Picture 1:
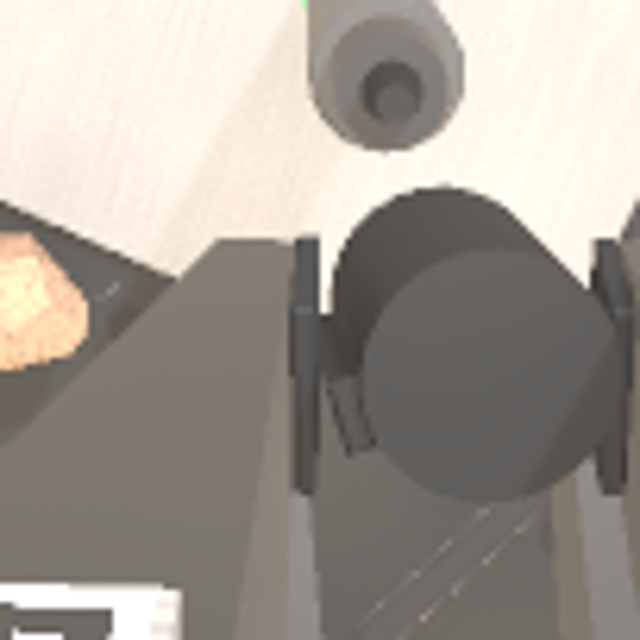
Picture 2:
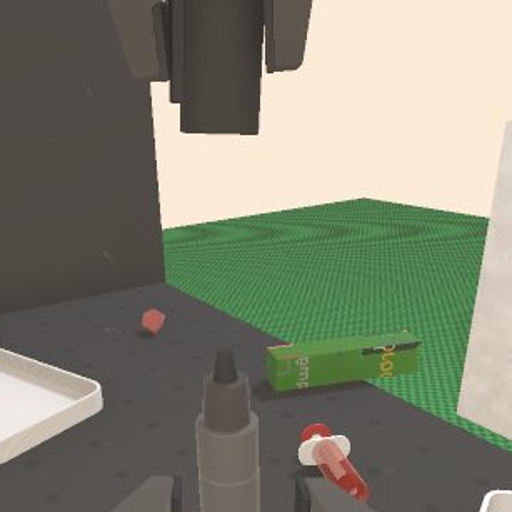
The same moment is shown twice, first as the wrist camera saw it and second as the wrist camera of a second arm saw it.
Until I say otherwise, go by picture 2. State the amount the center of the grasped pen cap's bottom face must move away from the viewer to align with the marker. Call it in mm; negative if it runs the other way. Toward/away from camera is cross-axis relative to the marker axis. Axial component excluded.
+7.7
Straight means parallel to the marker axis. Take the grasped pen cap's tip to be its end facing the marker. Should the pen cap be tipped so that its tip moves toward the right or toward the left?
Its tip should move toward the right.
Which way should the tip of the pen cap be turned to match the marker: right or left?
Right
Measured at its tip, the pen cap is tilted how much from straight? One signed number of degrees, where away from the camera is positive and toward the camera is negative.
-3°
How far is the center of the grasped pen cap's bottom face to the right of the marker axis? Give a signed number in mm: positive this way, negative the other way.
+0.5
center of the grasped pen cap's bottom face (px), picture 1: (438, 293)
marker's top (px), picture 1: (396, 104)
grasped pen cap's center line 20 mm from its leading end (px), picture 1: (470, 342)
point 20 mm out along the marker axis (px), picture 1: (404, 132)
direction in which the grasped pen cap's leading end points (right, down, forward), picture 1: [-0.10, -0.04, 0.99]
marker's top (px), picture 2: (224, 349)
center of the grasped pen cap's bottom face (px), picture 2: (219, 133)
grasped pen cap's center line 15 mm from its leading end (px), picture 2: (221, 64)
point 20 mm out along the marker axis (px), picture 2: (222, 286)
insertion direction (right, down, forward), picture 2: [0.04, 0.89, 0.46]
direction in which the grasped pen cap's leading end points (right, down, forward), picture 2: [-0.02, 0.91, 0.42]
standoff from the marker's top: 60.9 mm
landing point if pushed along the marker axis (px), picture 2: (226, 359)
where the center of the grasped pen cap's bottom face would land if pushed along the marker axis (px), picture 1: (404, 167)
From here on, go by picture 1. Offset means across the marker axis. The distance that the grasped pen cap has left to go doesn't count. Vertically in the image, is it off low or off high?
Low
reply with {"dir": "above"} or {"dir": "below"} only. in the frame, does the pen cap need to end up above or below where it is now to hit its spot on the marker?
{"dir": "above"}
